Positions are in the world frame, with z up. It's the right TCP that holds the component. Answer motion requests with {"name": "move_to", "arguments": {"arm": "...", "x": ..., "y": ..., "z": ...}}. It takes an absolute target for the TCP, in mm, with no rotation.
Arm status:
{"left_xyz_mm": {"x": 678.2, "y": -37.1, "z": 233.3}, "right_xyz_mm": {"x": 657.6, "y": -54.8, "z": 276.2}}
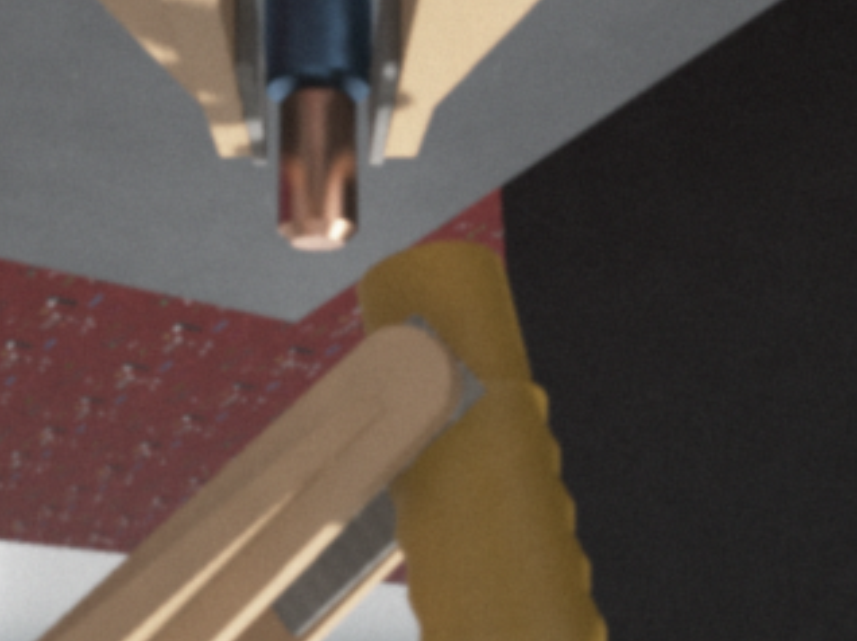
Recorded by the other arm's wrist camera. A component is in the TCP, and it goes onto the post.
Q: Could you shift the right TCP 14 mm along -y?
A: {"name": "move_to", "arguments": {"arm": "right", "x": 657.6, "y": -68.8, "z": 276.2}}
